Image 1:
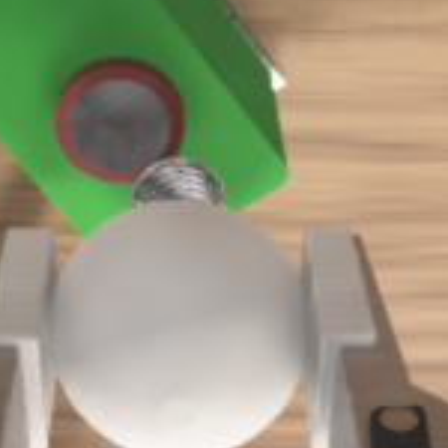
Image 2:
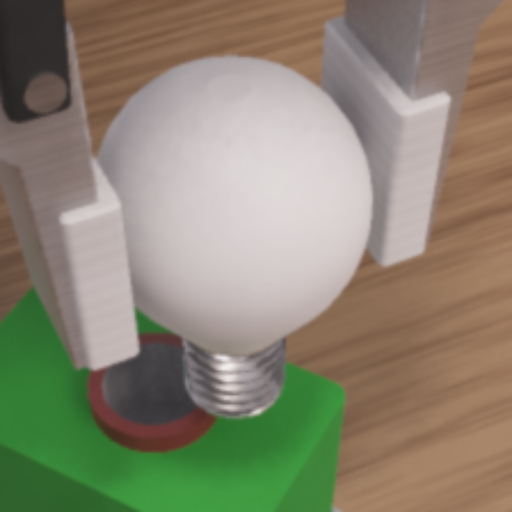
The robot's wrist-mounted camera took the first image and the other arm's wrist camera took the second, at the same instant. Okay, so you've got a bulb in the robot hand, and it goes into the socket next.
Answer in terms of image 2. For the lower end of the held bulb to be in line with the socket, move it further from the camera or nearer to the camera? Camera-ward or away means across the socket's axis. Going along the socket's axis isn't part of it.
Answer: Further

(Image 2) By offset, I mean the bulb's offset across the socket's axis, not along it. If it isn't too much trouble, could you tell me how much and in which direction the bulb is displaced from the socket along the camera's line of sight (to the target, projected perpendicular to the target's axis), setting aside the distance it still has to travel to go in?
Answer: 6.0 mm toward the camera

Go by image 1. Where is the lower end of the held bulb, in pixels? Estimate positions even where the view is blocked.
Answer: (179, 196)

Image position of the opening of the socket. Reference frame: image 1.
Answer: (119, 126)

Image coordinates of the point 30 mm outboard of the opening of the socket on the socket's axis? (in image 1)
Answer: (110, 214)

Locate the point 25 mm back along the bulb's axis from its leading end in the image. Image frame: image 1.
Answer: (179, 275)

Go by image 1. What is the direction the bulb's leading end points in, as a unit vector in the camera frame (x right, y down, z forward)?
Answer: [0.00, -0.40, 0.91]

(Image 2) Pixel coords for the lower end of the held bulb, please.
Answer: (234, 381)

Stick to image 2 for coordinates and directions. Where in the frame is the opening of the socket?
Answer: (154, 383)

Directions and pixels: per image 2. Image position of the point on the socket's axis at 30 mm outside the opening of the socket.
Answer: (141, 261)

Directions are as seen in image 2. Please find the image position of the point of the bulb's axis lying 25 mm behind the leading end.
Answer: (233, 277)

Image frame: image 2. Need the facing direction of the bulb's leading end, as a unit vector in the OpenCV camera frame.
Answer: [0.00, 0.56, 0.83]

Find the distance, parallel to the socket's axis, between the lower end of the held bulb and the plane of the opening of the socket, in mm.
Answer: 6.6 mm

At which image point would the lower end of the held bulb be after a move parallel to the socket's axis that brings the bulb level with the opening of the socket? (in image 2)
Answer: (235, 405)

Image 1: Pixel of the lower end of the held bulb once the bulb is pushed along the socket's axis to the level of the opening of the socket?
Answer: (179, 177)

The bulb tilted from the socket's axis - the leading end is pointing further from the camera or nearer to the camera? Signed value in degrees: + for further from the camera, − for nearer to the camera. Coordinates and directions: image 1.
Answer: 0.0
